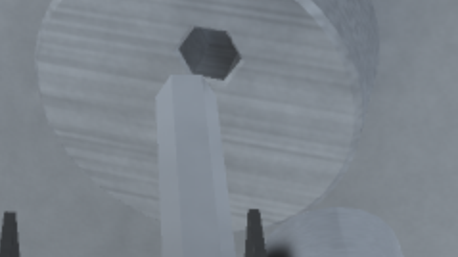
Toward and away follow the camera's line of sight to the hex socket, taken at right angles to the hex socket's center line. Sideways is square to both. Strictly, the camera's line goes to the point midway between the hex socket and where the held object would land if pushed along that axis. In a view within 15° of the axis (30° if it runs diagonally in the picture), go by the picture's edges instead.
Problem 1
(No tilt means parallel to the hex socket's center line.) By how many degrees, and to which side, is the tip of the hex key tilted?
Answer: 17° to the left
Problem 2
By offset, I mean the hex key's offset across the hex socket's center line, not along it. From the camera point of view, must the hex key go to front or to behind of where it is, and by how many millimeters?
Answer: To front, 1.2 mm
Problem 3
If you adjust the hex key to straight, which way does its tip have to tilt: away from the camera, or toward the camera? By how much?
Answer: Toward the camera, 8 degrees
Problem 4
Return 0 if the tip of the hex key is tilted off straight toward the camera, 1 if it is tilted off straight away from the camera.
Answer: 1
